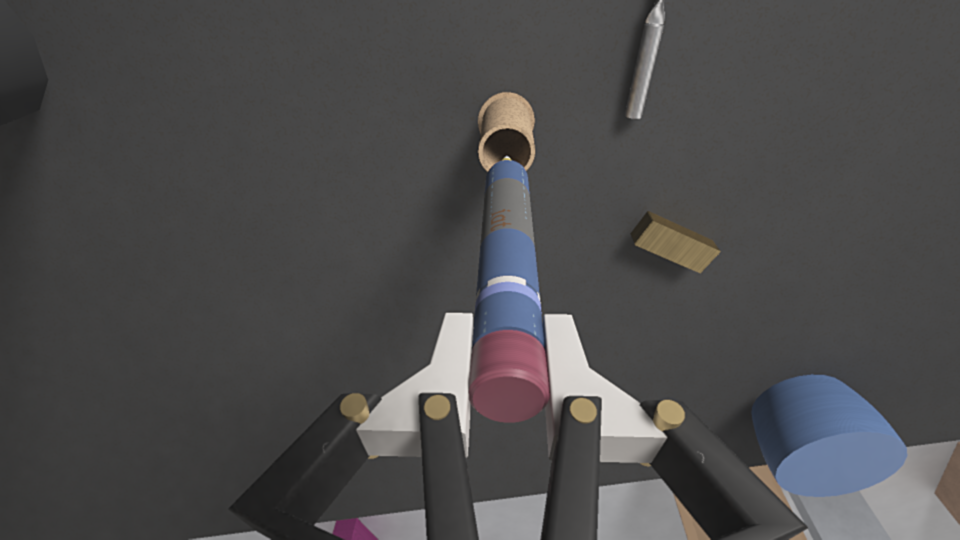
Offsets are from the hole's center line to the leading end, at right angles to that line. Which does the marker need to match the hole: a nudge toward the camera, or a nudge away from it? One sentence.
It needs a nudge toward the camera.
